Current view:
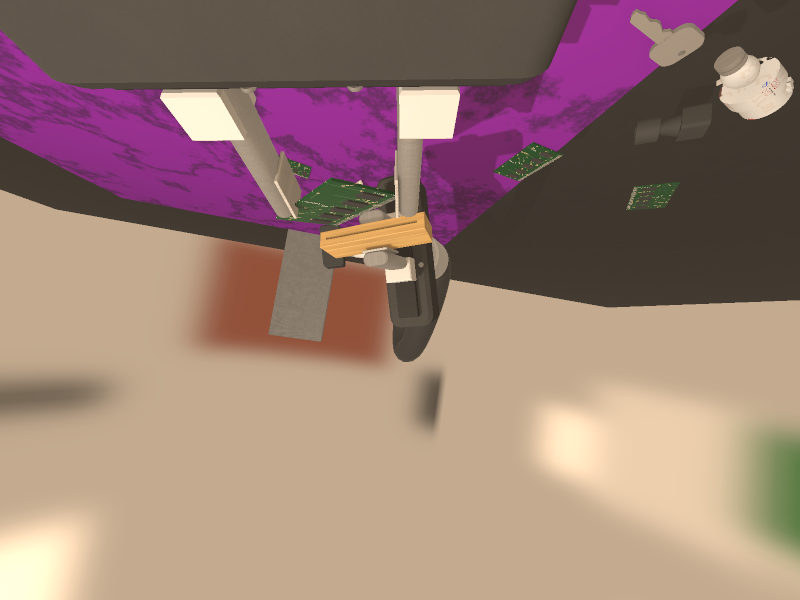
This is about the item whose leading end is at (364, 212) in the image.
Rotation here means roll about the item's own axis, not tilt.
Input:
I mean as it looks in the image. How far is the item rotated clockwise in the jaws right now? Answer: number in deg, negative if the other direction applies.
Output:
-6
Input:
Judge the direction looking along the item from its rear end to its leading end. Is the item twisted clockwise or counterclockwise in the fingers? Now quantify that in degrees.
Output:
counterclockwise, 6°
